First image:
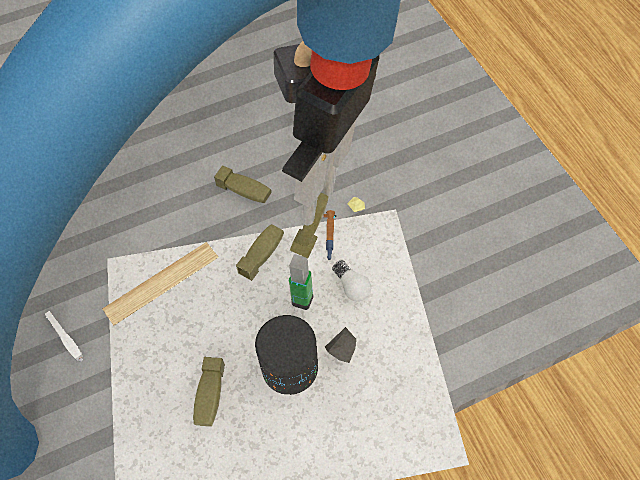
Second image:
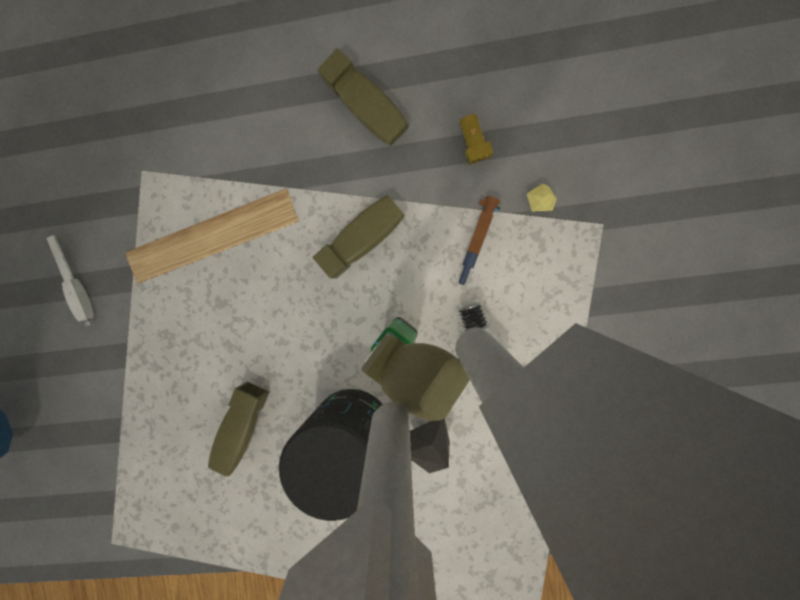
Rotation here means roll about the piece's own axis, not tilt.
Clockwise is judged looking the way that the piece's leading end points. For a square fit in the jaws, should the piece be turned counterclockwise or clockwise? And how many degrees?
9° clockwise
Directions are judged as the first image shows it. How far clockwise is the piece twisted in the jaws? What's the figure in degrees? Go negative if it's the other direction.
-9
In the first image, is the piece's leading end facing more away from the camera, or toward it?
away
